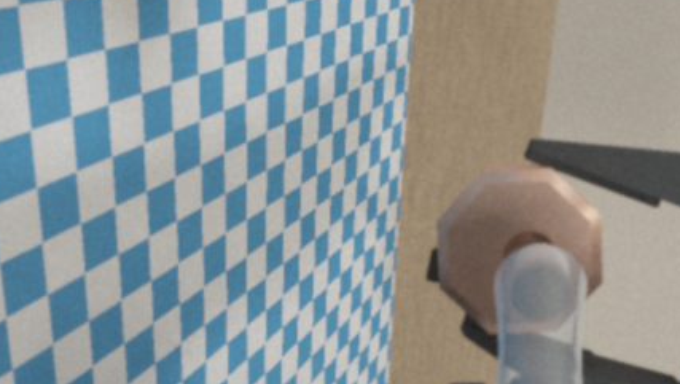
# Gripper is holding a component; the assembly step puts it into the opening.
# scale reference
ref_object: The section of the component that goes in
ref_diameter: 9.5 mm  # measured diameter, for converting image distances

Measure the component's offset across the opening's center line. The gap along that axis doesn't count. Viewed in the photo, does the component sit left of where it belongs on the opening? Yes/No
No
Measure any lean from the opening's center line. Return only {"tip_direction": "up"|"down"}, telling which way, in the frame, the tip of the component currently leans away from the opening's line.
{"tip_direction": "up"}
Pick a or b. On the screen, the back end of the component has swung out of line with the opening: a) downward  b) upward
a
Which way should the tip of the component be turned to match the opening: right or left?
Left
